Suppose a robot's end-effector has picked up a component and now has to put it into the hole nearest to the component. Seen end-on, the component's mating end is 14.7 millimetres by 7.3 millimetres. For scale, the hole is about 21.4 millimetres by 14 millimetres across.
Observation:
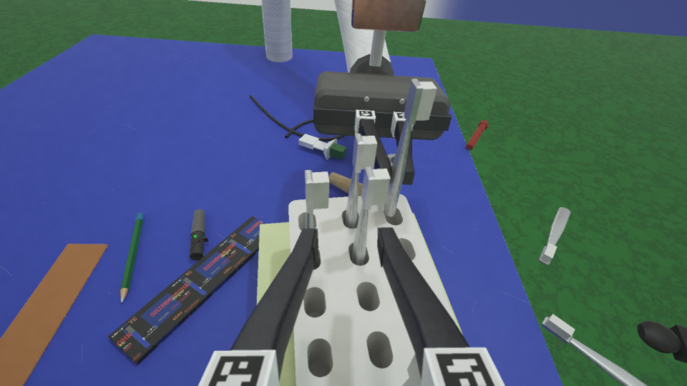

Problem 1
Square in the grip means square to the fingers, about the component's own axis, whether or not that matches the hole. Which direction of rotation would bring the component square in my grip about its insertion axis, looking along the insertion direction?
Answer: Clockwise

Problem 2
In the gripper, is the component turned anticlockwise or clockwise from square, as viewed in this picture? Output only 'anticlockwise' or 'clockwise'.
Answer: anticlockwise

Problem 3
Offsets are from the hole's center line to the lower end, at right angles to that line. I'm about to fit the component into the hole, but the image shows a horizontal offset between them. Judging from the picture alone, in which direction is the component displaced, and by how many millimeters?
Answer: Left, 4 mm.

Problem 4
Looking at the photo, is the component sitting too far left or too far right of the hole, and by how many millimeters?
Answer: Too far left, 4 mm

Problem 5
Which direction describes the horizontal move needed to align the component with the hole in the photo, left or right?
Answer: Right
